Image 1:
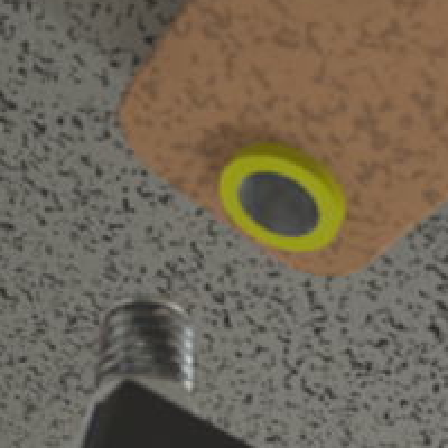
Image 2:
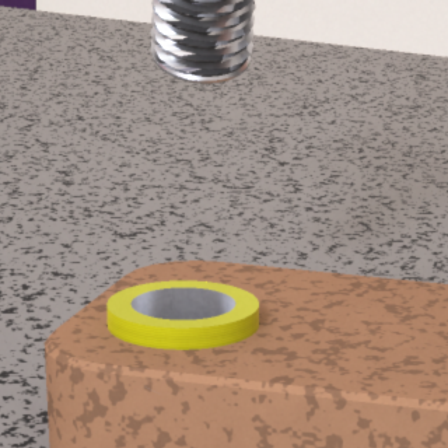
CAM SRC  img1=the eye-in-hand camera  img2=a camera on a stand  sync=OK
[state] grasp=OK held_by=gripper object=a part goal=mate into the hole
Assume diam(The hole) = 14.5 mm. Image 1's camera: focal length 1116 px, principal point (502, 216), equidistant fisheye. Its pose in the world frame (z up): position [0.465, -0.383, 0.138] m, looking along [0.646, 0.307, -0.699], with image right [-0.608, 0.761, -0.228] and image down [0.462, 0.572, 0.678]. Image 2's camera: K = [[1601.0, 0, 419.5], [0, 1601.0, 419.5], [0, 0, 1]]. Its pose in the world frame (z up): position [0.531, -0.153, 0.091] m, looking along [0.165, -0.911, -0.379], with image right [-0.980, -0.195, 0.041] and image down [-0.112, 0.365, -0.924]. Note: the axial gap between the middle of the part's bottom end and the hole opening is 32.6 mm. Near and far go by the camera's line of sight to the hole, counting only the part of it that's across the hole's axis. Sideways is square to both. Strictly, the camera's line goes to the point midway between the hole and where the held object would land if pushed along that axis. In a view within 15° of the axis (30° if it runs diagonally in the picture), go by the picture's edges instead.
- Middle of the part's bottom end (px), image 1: (146, 321)
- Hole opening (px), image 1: (278, 205)
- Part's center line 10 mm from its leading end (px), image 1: (143, 380)
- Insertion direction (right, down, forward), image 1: [0.23, -0.68, 0.70]
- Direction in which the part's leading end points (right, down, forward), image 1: [-0.16, -0.75, 0.65]
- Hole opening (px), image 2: (183, 303)
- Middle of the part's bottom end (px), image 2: (201, 57)
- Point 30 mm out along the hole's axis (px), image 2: (180, 88)
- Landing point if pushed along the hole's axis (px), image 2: (203, 284)
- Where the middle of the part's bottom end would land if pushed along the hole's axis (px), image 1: (232, 172)
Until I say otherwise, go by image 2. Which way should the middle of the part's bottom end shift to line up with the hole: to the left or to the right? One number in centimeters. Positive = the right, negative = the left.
-0.29
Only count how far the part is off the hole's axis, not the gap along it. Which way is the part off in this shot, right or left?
It's off to the right.
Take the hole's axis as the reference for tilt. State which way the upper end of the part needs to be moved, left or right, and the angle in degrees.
Left, 3 degrees
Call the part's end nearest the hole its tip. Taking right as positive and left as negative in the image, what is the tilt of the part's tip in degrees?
-3°
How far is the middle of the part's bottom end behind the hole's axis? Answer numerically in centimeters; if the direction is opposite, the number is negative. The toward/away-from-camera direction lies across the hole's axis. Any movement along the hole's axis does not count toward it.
0.87
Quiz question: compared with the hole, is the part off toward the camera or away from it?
Away from it
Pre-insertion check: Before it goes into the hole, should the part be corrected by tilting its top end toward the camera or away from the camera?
Its top end should be tilted 23° away from the camera.
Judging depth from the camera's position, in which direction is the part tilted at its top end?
Toward the camera's position
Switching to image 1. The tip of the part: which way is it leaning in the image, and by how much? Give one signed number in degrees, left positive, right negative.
22°
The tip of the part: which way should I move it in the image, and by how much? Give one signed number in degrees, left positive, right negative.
-22°
